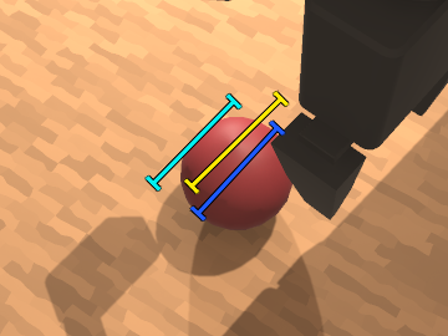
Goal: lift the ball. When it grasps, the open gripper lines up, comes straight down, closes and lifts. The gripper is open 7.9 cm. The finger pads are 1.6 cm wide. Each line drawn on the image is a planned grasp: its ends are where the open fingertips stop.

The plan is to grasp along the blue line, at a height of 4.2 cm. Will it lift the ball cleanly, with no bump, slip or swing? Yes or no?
Yes
